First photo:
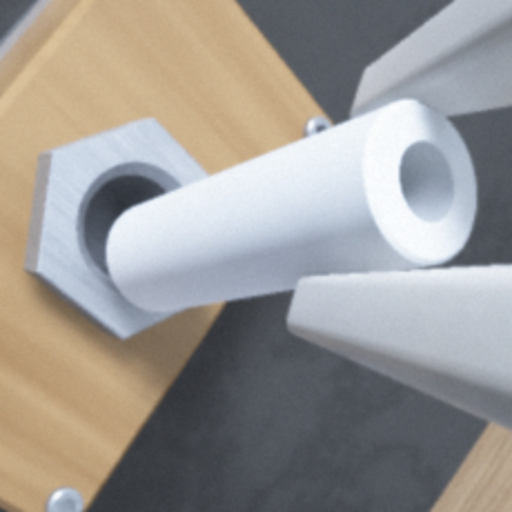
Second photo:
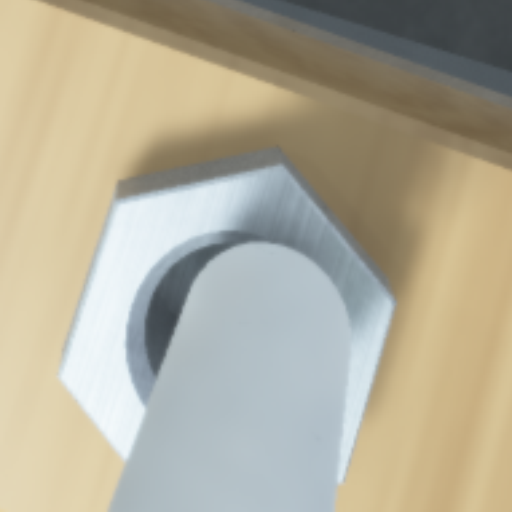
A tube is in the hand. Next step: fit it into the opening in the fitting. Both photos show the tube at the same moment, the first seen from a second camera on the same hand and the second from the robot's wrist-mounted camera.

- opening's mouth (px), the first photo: (139, 229)
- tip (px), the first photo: (156, 258)
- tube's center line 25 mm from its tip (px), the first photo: (245, 233)
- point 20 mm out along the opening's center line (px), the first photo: (202, 233)
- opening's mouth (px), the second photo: (228, 341)
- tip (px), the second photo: (266, 332)
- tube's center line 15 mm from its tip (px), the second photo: (247, 414)
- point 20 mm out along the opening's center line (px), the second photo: (237, 447)
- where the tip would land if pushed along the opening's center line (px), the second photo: (264, 315)
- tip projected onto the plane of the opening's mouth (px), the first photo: (145, 256)

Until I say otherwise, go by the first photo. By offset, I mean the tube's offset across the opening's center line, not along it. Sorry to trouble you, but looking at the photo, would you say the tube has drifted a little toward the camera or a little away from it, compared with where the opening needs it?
away

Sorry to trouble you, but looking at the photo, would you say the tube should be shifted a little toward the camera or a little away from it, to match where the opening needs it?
toward

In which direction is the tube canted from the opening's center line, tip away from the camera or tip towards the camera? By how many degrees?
1 degree towards

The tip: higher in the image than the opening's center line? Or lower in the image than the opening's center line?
lower

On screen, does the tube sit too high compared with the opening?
No
